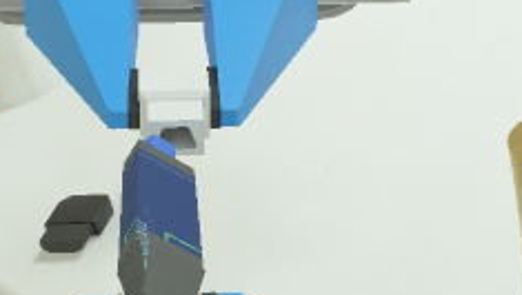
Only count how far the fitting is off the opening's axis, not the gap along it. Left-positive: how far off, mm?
3 mm
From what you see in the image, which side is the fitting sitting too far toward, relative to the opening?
The left
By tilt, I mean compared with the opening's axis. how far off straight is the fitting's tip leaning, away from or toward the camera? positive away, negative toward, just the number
+3.0°
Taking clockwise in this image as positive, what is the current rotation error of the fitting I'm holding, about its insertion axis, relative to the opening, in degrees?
+31.9°
